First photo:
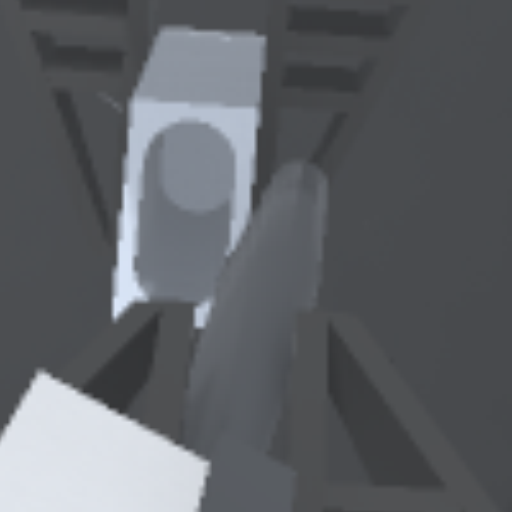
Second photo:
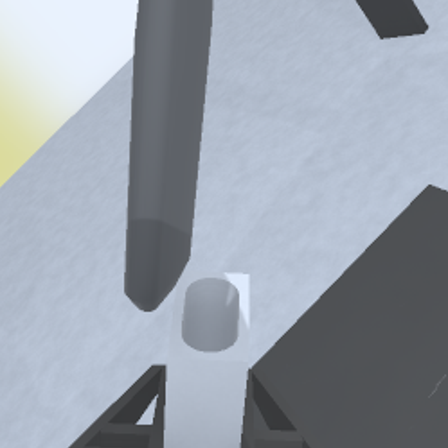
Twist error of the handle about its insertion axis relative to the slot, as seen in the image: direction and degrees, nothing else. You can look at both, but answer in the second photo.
clockwise 24°
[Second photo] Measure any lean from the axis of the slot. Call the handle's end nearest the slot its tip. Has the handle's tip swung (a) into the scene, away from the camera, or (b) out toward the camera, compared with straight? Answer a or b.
a
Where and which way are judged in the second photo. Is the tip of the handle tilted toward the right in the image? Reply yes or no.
no
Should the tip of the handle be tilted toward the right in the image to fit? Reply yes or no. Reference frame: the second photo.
yes
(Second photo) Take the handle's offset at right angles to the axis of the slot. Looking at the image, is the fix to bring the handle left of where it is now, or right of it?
The fix is to bring it right.
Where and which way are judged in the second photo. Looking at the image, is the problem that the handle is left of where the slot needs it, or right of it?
It's left of it.
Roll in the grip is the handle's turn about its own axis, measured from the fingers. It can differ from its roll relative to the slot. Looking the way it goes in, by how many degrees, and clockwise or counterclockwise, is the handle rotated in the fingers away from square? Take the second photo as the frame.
It's rotated 24° clockwise away from square.
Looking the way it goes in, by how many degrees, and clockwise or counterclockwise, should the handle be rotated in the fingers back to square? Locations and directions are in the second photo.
It should be rotated 24° counterclockwise back to square.
